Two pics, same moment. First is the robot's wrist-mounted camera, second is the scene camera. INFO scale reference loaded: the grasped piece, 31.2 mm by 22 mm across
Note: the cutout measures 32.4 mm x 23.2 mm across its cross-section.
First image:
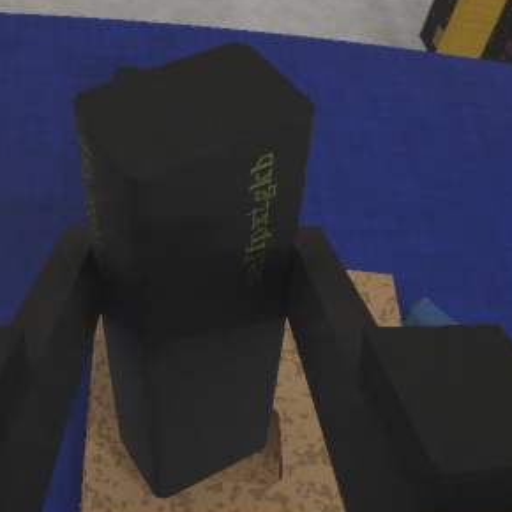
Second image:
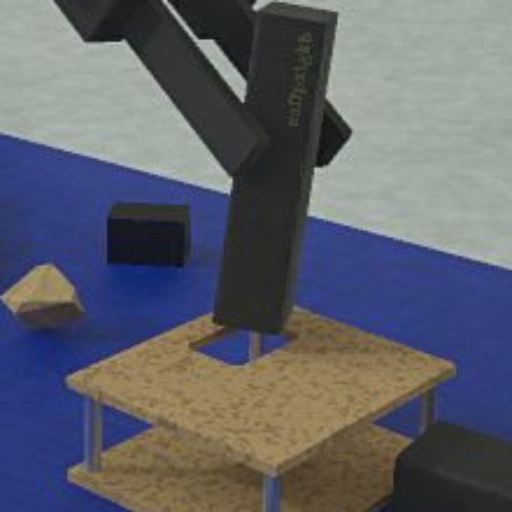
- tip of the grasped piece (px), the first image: (193,438)
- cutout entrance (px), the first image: (218,440)
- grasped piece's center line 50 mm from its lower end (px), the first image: (193,314)
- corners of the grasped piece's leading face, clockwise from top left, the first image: (115,431), (225,378), (272,444), (158,503)
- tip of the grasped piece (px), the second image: (252,316)
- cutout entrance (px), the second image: (244,340)
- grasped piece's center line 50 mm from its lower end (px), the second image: (275,167)
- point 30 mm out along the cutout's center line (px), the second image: (246,254)
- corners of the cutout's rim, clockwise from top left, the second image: (183,346), (250,315), (304,335), (237,368)
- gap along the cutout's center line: 5 mm
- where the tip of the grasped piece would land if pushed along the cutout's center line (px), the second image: (252,331)
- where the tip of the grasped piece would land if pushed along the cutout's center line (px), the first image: (189,447)

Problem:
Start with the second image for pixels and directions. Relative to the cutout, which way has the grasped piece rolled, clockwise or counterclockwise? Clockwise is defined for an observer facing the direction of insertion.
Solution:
counterclockwise

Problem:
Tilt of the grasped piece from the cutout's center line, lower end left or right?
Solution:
left

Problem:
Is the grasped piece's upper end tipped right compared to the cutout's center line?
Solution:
yes

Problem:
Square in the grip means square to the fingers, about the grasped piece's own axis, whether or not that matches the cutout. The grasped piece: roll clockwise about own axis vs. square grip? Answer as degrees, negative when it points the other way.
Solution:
-29.6

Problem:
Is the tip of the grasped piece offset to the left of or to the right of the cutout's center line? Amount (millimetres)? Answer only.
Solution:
right, 3 mm

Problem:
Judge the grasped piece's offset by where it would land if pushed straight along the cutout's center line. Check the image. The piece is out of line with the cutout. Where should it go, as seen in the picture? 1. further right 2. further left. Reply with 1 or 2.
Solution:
2

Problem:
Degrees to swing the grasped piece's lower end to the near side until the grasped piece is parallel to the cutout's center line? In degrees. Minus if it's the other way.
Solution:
-6.8

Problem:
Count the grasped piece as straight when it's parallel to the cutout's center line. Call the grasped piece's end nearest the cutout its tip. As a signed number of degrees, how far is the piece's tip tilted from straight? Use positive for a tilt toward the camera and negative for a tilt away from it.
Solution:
+6.8°

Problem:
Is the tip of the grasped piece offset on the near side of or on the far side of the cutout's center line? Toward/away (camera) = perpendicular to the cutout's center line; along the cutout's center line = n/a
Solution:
far side

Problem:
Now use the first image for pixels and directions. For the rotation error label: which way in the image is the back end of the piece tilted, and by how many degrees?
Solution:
Left, 9.4°

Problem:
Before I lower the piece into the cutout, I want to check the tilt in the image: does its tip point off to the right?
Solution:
Yes

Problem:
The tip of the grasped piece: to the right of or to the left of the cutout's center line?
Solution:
left
